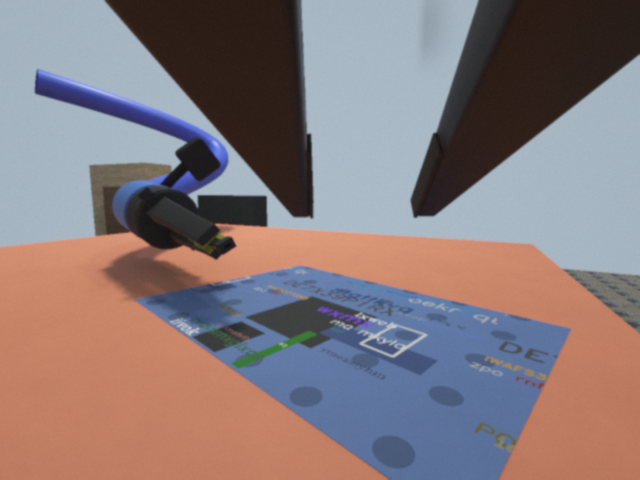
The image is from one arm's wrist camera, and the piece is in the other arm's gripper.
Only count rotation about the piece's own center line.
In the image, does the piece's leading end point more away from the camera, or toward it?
Toward
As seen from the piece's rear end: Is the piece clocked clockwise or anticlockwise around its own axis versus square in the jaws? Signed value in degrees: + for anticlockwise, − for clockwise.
+15
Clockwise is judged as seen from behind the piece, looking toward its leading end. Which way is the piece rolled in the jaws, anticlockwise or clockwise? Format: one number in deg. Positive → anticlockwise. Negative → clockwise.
+15
